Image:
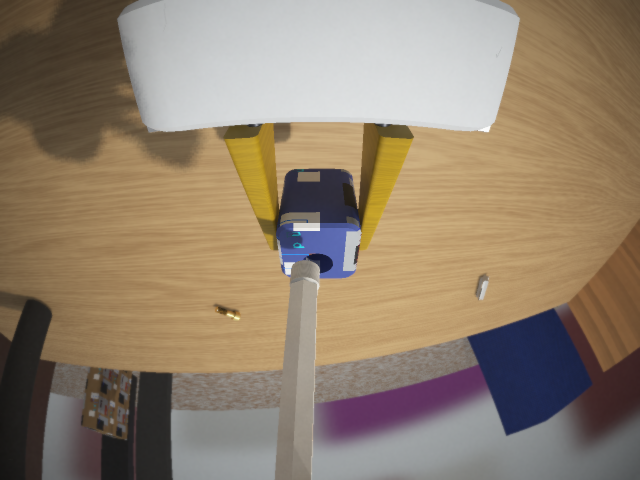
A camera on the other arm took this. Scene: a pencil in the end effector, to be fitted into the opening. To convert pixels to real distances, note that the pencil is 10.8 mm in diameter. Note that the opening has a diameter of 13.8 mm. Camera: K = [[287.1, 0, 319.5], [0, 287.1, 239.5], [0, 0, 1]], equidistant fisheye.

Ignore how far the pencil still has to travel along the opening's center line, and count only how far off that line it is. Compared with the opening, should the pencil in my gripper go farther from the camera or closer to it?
It should go farther from the camera.
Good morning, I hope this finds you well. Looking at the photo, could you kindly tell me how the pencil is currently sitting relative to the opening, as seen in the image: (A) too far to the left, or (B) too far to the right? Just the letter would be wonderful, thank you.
A
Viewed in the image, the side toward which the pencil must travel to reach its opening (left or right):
Right
